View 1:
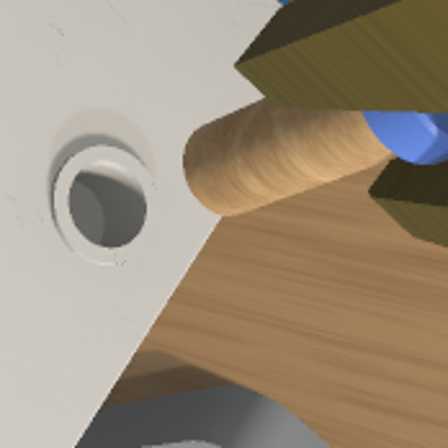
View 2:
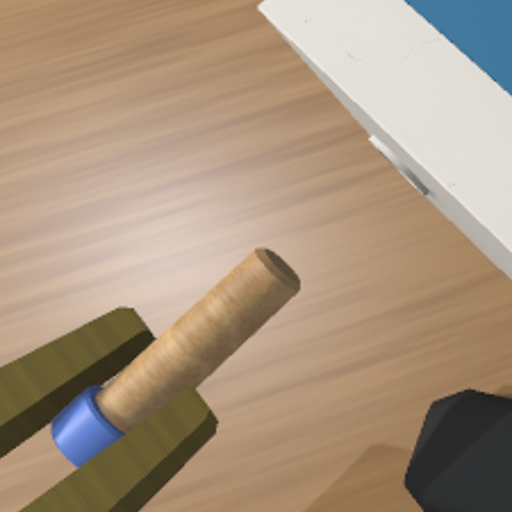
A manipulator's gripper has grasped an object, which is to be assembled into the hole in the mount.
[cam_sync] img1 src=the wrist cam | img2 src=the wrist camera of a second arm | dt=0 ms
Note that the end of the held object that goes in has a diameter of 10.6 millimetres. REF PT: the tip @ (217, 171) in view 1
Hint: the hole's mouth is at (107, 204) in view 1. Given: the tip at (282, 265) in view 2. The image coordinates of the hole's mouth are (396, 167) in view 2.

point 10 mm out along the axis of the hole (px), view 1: (145, 189)
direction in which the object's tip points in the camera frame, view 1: [-0.50, 0.31, 0.81]
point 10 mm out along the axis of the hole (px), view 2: (353, 208)
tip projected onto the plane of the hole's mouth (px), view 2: (392, 164)
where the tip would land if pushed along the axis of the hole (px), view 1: (117, 208)
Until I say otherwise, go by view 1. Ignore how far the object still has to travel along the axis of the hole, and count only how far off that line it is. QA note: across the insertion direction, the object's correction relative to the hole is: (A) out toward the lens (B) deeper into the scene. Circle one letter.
A
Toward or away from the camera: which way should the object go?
Toward the camera
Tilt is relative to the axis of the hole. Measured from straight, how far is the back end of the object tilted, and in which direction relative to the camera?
5°, away from the camera
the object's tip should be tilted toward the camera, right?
no
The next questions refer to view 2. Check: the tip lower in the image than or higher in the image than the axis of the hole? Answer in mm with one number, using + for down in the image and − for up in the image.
-1.0
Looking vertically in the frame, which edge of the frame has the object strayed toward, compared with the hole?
The top edge
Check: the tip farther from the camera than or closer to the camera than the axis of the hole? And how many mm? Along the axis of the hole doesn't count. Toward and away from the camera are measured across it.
0.9 mm farther
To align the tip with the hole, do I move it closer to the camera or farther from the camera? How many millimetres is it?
0.9 mm closer
